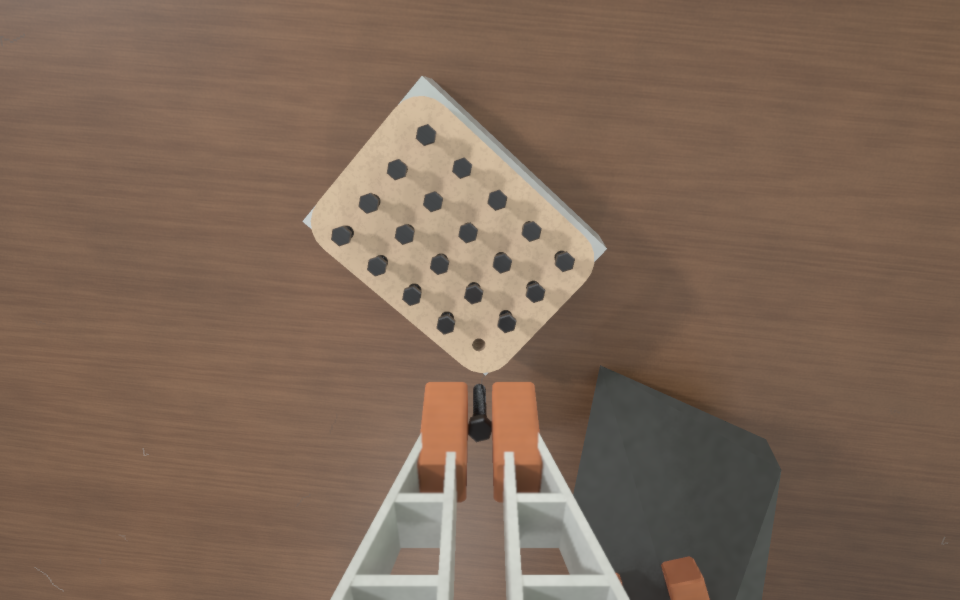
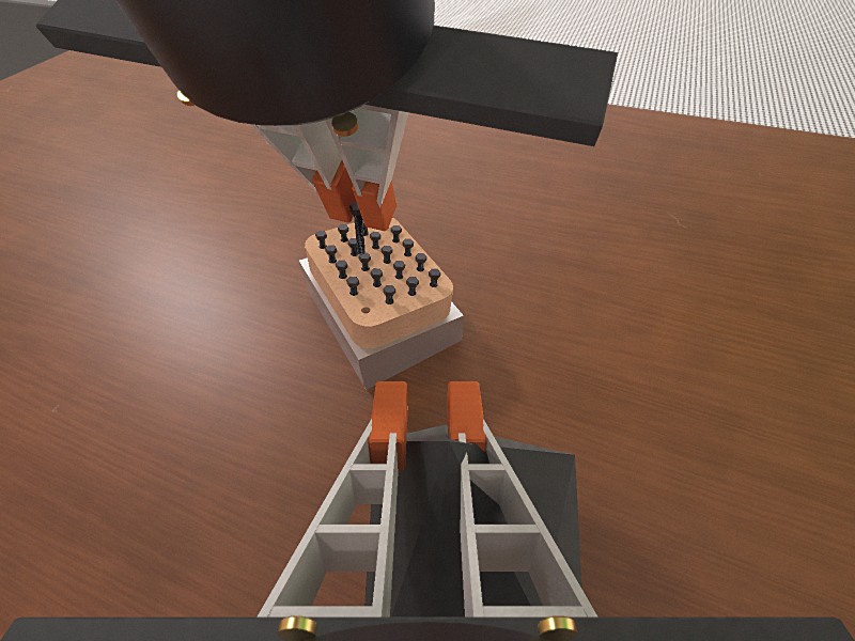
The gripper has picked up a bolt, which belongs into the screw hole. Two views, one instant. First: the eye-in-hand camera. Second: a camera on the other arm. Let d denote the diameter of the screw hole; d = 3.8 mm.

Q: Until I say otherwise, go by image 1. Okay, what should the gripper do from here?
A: It's lined up and straight, so push it straight in.
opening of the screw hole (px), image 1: (478, 344)
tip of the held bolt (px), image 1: (479, 389)
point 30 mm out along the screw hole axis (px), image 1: (479, 385)
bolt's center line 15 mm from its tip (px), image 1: (479, 419)
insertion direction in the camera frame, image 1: [0.00, -0.24, 0.97]
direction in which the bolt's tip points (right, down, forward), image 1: [-0.01, -0.26, 0.97]
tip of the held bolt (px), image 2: (361, 252)
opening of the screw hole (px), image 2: (365, 310)
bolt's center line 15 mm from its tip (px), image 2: (358, 218)
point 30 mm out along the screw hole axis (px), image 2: (361, 255)
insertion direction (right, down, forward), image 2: [-0.06, 0.66, 0.75]
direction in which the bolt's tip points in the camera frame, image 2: [-0.05, 0.65, 0.76]
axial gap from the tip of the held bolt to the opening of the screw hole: 32 mm
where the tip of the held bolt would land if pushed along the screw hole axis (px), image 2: (365, 310)
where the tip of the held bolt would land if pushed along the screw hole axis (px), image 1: (478, 345)
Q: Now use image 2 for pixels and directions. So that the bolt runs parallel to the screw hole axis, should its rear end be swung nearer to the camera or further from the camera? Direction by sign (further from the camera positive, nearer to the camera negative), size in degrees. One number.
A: 1
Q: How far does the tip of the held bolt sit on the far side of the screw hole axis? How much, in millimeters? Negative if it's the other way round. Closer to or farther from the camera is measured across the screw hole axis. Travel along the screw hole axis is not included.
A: 0
